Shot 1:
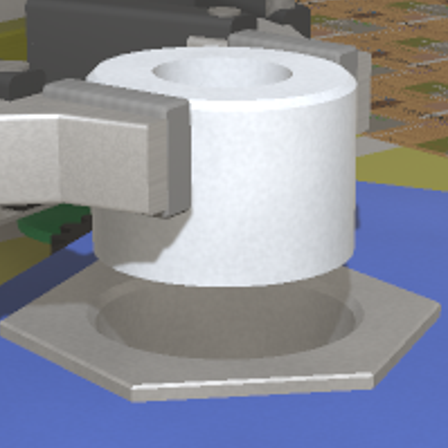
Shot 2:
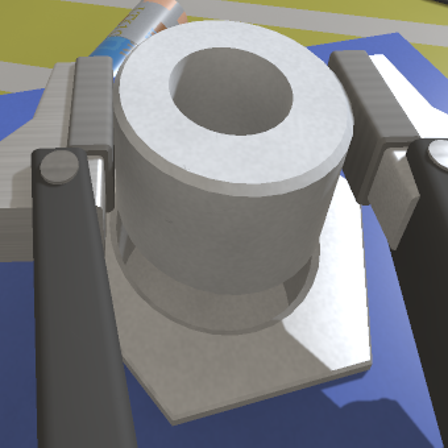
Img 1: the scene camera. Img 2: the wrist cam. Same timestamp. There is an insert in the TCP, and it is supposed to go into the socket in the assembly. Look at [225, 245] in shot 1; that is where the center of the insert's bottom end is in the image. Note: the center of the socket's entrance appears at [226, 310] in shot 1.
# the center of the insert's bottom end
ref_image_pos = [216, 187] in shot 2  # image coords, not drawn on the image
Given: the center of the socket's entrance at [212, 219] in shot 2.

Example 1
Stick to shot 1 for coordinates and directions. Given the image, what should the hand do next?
It's lined up and straight, so guide it straight in.

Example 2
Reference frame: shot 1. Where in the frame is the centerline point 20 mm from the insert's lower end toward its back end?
[223, 100]

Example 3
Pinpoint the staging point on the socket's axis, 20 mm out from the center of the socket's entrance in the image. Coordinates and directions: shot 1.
[225, 169]

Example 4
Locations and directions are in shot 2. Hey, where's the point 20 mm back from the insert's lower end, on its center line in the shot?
[227, 104]

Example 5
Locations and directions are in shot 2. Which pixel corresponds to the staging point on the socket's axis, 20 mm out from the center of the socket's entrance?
[221, 145]

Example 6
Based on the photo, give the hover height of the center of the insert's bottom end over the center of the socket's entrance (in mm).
9 mm

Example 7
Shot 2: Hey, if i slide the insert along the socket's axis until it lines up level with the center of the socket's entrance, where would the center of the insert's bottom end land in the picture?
[212, 220]

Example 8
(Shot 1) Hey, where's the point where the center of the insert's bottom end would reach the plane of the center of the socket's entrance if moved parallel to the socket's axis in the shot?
[225, 310]
